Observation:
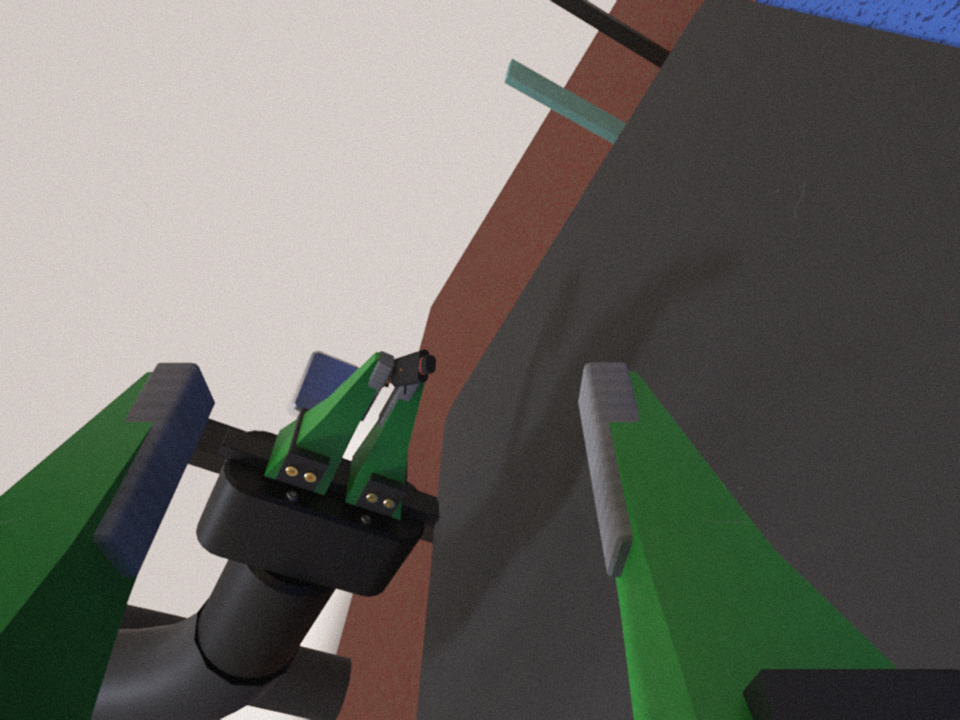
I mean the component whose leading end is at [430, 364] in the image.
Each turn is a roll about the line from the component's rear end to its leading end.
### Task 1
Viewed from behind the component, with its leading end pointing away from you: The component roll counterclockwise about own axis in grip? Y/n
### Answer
No
